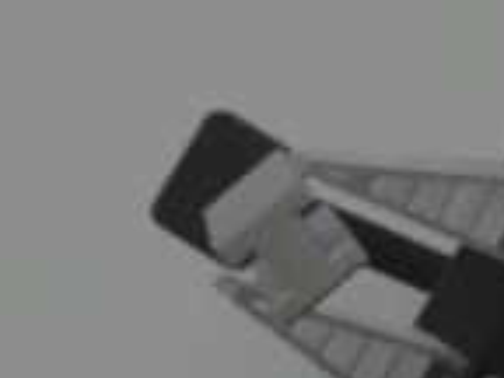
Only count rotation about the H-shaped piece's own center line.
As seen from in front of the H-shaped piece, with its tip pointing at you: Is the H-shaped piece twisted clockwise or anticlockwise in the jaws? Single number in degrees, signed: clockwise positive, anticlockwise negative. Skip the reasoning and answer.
+20
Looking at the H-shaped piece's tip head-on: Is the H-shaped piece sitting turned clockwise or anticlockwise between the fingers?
Clockwise
